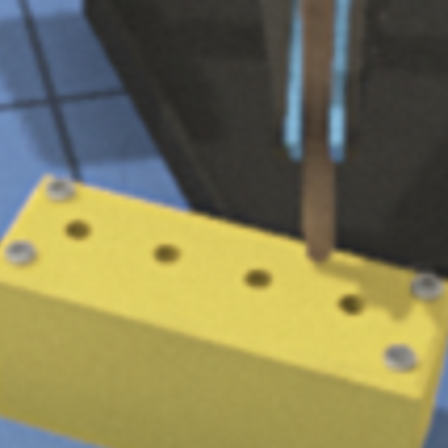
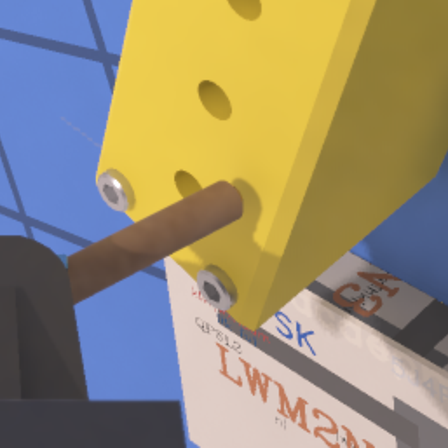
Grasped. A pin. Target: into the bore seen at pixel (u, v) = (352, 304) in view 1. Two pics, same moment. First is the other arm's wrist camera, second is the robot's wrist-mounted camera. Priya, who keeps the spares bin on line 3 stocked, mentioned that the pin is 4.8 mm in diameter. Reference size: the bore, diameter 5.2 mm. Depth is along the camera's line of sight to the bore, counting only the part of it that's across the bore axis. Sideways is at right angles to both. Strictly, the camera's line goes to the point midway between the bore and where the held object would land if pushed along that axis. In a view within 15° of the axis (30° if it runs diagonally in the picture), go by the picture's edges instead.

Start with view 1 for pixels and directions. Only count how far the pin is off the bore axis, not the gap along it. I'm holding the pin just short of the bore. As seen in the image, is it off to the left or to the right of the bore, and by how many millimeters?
To the left, 7 mm

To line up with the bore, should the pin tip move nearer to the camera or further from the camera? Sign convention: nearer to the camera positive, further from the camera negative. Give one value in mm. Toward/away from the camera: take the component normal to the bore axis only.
+9

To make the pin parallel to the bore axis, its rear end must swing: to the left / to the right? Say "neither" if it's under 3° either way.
right

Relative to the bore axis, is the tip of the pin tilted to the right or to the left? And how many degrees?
right, 5°

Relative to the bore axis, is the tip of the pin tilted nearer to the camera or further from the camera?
further

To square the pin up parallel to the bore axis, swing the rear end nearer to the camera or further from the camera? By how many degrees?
further, 7°

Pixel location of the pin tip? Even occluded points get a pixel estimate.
(318, 255)

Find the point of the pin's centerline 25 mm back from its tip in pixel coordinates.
(317, 156)

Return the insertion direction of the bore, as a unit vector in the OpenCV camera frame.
[-0.02, 0.63, 0.78]

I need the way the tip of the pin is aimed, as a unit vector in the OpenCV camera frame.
[0.09, 0.54, 0.84]

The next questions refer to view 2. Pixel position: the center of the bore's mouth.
(189, 189)

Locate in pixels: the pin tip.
(234, 197)

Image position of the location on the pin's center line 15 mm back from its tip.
(132, 249)

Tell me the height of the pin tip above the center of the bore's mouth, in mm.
2 mm

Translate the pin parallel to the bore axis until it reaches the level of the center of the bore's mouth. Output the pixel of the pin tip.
(247, 187)

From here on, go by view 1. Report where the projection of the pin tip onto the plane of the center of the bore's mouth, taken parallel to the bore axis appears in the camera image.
(317, 264)

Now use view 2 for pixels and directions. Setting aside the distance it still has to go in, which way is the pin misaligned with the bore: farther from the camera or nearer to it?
Nearer
